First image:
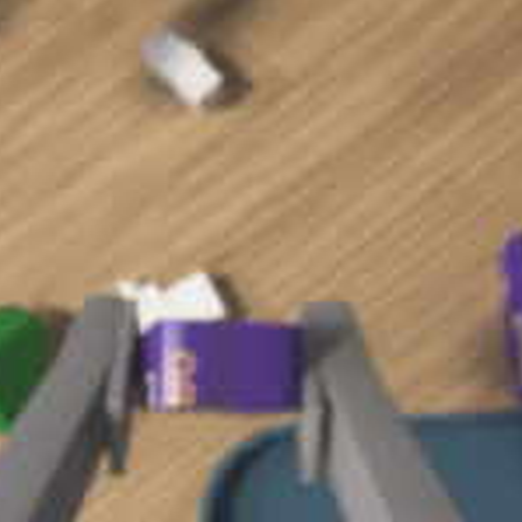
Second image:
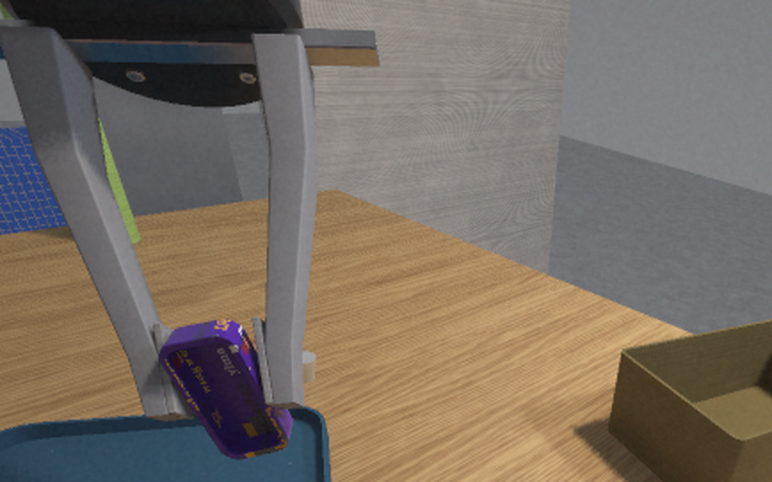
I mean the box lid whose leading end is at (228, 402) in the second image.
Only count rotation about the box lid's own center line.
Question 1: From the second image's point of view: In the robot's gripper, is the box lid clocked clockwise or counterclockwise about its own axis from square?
Counterclockwise
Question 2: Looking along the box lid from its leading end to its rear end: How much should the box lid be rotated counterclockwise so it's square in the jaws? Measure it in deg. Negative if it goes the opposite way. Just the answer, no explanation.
-8
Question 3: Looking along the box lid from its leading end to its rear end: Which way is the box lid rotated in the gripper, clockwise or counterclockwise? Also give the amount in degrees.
Counterclockwise, 8°
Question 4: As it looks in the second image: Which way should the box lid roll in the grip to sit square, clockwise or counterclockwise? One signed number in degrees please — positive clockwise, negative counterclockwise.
+8
